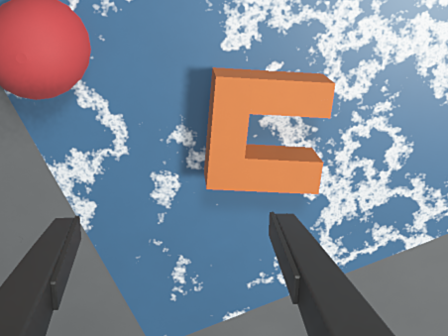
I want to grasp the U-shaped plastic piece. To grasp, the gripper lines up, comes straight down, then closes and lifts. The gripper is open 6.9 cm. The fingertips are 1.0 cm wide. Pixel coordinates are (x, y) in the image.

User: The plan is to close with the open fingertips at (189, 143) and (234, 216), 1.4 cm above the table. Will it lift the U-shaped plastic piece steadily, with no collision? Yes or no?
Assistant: No
